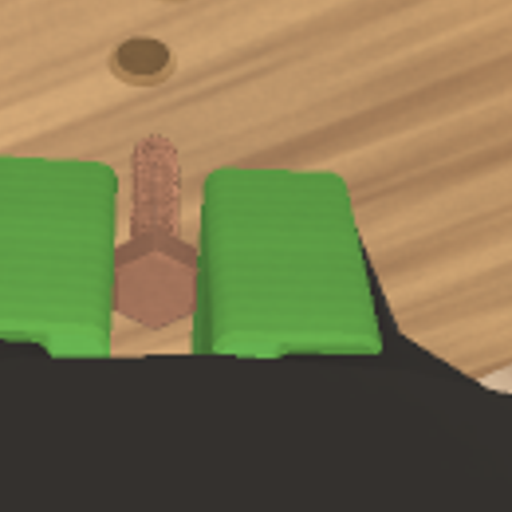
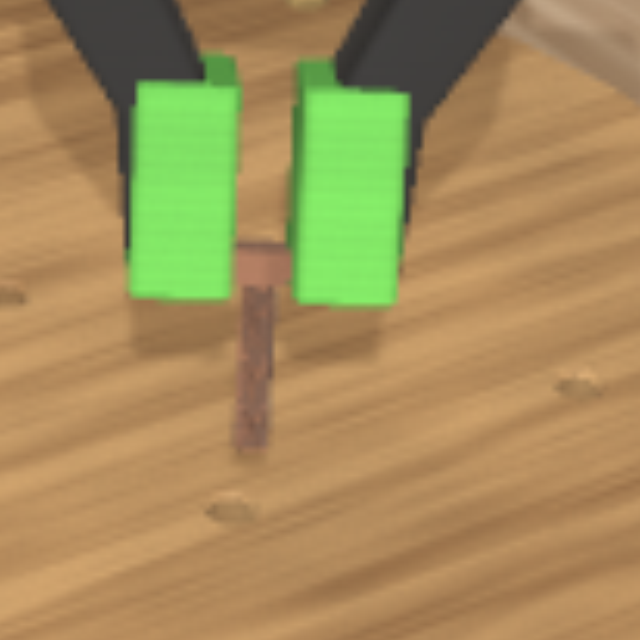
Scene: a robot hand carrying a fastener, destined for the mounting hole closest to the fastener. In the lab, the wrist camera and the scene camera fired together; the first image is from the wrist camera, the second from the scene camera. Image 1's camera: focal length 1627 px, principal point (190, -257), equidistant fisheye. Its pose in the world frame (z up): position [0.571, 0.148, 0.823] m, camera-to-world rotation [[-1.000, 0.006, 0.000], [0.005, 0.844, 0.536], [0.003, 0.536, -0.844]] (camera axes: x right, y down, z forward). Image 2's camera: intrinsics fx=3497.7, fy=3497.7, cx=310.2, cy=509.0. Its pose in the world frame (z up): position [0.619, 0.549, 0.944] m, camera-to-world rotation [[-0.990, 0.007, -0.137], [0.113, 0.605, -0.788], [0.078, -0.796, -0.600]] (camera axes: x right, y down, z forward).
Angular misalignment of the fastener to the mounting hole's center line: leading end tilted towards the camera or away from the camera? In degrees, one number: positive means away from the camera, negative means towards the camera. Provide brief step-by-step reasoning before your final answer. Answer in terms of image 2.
If it were straight, the fastener would be seen about 54° from end-on
It's seen about 73° from end-on
Its back end leans 73 - 54 = 19° away from the camera, so its leading end points towards the camera
So: -19

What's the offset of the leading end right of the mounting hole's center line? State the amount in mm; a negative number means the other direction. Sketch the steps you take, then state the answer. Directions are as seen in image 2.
Leading end at (250, 446), mounting hole at (231, 507)
Gap along the axis ≈ 9.6 mm
Pushed straight in, it lands at (244, 518)
Its miss has a component of 13.9 px right
Scale that way ≈ 9.26 px/mm
Offset = 13.9 / 9.26 = 1.5 mm
So: 1.5

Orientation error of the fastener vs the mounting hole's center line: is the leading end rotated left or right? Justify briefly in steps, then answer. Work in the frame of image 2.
Leading end at (250, 446)
20 mm back along its center line: (259, 263)
If it were straight, that would be at (263, 289)
The difference has a component of 5.6 px left
At about 9.66 px/mm, that's 5.6 / 9.66 = 0.6 mm
Its back end leans asin(0.6 / 20) = 2° that way, so its leading end points right
So: Right

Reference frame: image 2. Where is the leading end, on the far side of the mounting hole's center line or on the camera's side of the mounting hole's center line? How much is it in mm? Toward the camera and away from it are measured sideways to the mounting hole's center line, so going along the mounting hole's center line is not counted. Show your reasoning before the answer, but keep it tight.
Image 2: leading end at (250, 446), mounting hole at (231, 507)
Image 1: leading end at (155, 155), mounting hole at (142, 62)
Let g be the gap along the axis, d the offset away from image 2's camera, and s the offset to the right in image 2
s ≈ 1.5 mm
In image 2 it looks 6.6 mm out along the axis: 0.8 g + 0.6 d = 6.6
In image 1 it looks 8.0 mm out along the axis: 0.69 g - 0.72 d + 0.07 s = 8.0
Solving: g = 9.6 mm, d = -1.8 mm
So: 1.8 mm to the camera's side
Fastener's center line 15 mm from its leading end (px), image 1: (155, 245)
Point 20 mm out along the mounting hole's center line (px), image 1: (137, 232)
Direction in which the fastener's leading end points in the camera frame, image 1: [-0.02, -0.24, 0.97]
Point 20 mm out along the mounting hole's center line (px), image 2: (243, 355)
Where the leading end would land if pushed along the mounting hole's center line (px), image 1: (156, 77)
